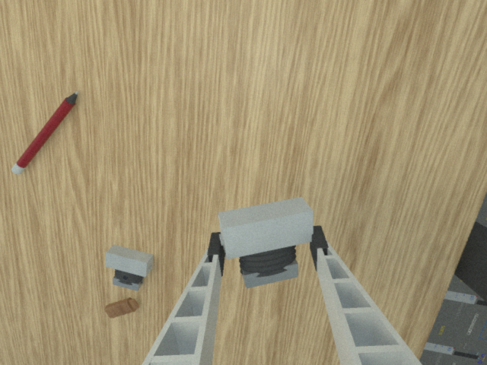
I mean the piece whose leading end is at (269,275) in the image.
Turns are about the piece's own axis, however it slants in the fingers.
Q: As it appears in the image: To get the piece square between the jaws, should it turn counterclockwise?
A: No
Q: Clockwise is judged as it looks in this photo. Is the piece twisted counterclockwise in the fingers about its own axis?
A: Yes
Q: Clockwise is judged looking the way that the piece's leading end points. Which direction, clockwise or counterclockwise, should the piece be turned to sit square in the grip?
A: Clockwise
